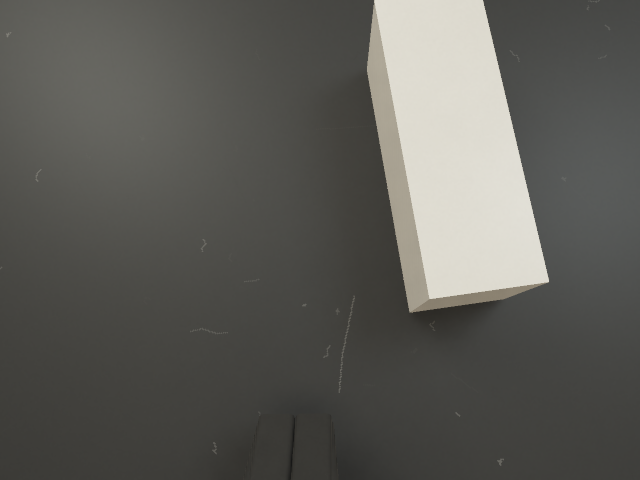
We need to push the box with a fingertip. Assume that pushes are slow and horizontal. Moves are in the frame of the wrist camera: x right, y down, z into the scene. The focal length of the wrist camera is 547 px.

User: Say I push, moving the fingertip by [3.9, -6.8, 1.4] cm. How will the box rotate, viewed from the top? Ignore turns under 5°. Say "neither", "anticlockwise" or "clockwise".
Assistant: anticlockwise

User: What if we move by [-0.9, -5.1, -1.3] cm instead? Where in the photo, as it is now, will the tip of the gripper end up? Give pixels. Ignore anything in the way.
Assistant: [251, 221]

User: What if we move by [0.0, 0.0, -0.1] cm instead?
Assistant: [295, 434]
